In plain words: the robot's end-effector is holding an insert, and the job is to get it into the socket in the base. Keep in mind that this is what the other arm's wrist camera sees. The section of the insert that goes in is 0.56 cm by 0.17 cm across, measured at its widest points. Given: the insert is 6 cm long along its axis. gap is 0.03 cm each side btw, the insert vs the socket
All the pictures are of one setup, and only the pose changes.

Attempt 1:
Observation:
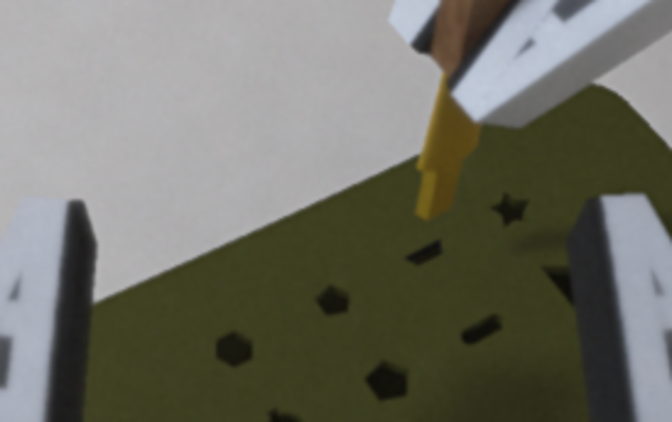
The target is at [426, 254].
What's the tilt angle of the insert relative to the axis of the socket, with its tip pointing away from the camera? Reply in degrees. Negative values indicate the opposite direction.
0
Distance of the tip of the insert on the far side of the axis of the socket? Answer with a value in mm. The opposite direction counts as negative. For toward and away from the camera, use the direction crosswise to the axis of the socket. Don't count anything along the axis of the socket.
0.0
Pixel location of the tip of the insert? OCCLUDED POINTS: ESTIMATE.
[435, 210]

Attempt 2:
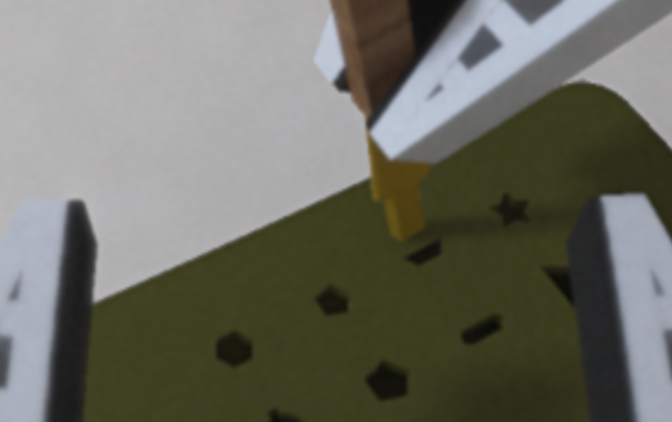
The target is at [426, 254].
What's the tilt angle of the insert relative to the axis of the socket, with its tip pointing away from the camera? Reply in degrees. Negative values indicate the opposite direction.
3
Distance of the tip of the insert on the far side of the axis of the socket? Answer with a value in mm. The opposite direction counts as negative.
3.0
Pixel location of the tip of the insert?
[410, 230]

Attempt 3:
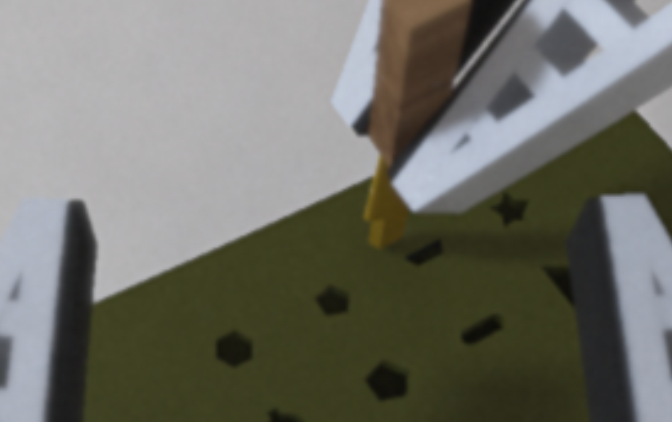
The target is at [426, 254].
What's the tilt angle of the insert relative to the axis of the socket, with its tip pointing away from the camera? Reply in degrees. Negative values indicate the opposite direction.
10
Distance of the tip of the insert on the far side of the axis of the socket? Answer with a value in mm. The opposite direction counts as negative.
0.3
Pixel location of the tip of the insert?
[388, 239]
